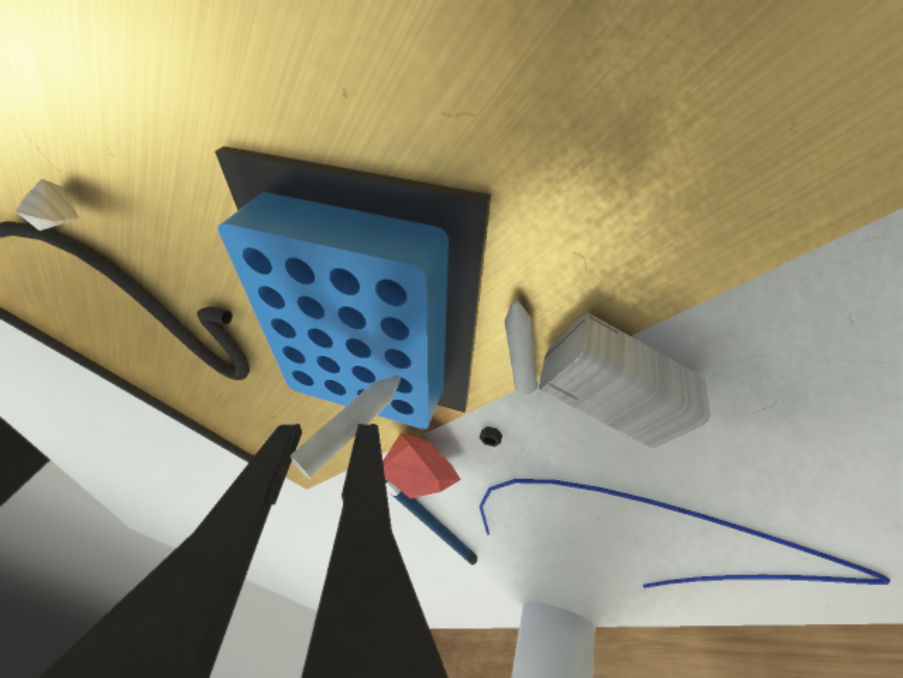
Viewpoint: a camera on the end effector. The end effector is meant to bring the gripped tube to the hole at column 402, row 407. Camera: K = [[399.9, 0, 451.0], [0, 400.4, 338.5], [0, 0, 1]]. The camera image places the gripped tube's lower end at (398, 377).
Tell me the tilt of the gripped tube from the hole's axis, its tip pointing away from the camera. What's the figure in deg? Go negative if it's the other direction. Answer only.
-8
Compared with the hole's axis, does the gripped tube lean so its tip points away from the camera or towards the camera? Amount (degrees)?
Towards, 8°
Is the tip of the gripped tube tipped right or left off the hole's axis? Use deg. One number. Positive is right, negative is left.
20
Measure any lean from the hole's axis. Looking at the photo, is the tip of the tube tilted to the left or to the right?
To the right.
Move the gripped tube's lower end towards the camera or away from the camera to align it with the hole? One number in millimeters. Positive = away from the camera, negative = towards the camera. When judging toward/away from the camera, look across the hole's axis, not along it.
23.0
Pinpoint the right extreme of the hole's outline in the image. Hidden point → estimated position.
(413, 412)
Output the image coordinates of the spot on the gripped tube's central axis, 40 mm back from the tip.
(307, 459)
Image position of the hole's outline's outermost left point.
(391, 401)
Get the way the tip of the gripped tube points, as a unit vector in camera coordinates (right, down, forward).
[0.62, -0.58, 0.53]
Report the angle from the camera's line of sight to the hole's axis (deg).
61°
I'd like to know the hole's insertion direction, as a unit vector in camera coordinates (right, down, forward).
[0.30, -0.69, 0.66]
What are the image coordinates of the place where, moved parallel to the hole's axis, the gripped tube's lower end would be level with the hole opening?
(401, 371)
